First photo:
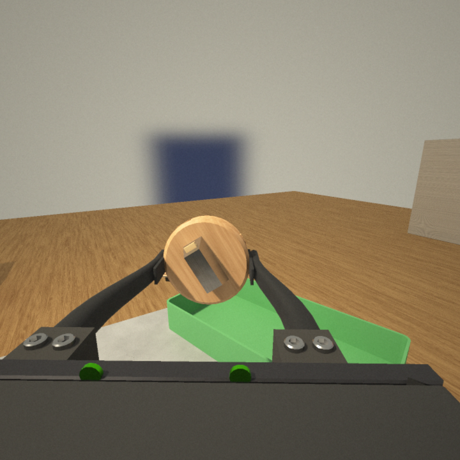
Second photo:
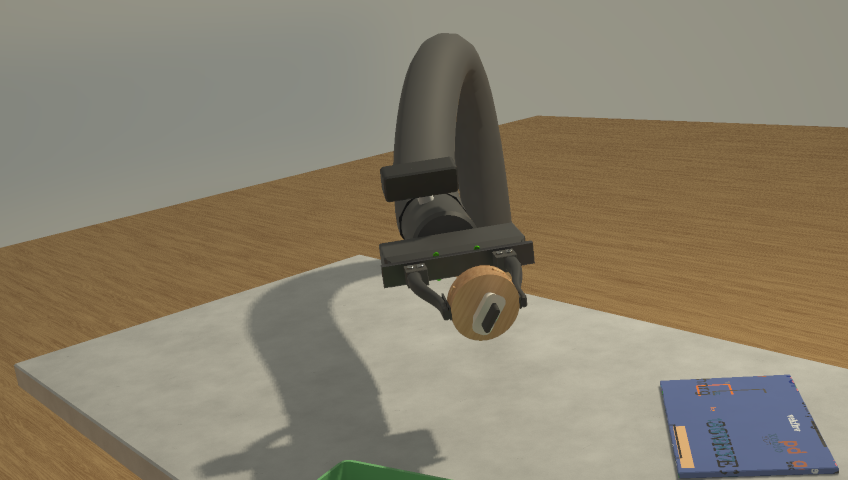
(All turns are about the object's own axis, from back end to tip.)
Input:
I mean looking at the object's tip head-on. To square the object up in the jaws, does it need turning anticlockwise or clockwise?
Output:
Anticlockwise
